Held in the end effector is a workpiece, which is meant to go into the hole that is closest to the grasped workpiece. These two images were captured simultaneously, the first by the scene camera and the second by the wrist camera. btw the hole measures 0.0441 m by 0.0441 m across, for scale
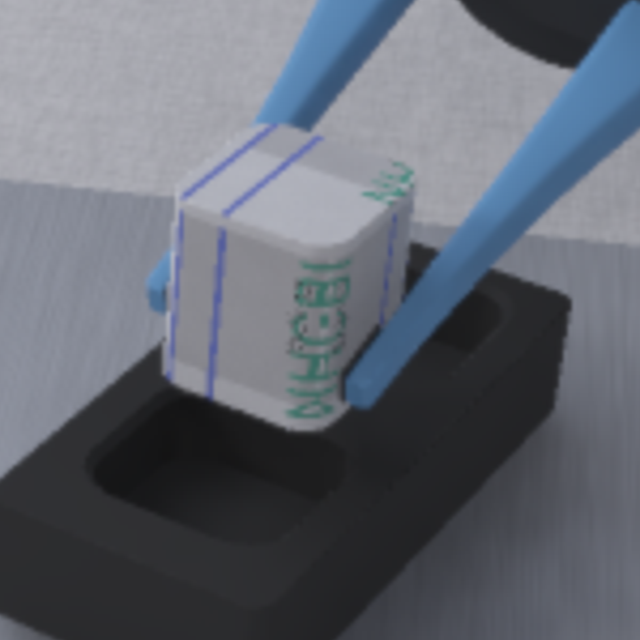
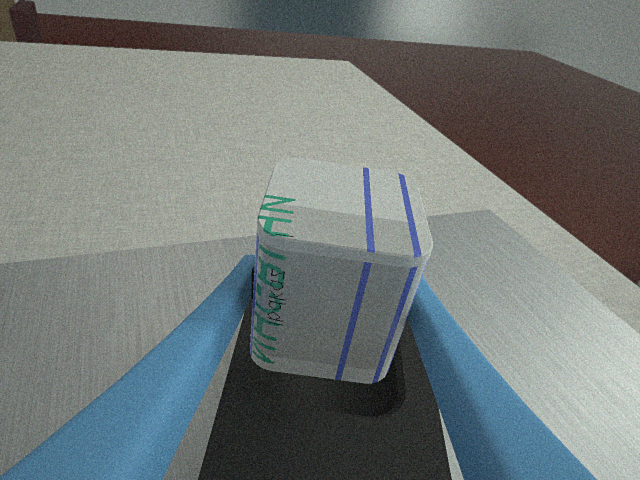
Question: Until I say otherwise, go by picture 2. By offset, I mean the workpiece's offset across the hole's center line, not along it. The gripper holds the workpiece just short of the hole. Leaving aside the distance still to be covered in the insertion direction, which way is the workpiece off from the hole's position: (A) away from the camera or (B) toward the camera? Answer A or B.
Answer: B

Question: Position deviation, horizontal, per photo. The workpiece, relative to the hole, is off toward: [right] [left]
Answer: Left
